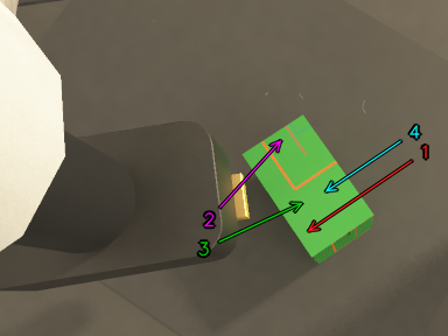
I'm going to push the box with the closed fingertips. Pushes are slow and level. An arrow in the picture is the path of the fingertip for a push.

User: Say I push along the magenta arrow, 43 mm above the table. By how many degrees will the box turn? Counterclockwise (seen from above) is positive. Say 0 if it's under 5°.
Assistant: -41
